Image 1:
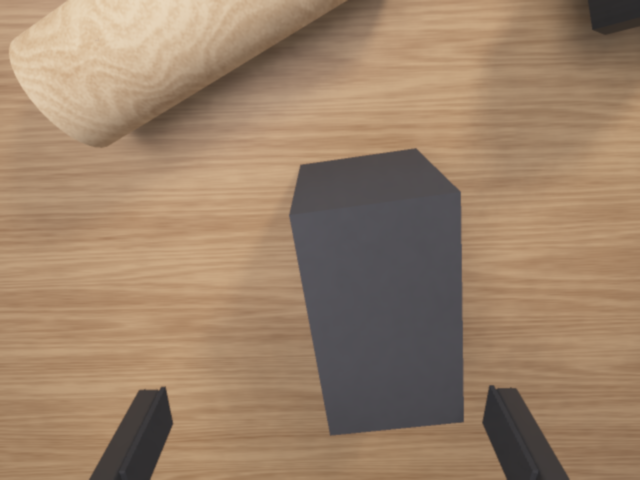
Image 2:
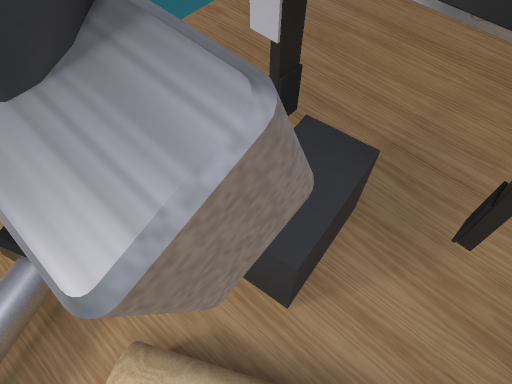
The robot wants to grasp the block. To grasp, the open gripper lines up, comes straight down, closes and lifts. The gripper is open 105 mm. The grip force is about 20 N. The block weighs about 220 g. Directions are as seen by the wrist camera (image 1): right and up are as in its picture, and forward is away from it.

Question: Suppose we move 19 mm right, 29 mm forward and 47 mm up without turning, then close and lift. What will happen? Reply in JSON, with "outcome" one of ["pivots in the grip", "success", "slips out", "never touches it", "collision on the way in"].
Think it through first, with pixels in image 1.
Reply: Open fingertips: (242, 259) and (503, 257)
Their height above the table: 19 mm
Way in: clear.
The fingers overlap it by 42 mm from their tips.
Width at the pads: 49 mm
Once gripped, the pads press on it about 5° from head-on.
Weight: about 220 g
Center of mass: (375, 283), 5 mm horizontally from the middle of where it's gripped
The pads can hold that.
Answer: {"outcome": "success"}
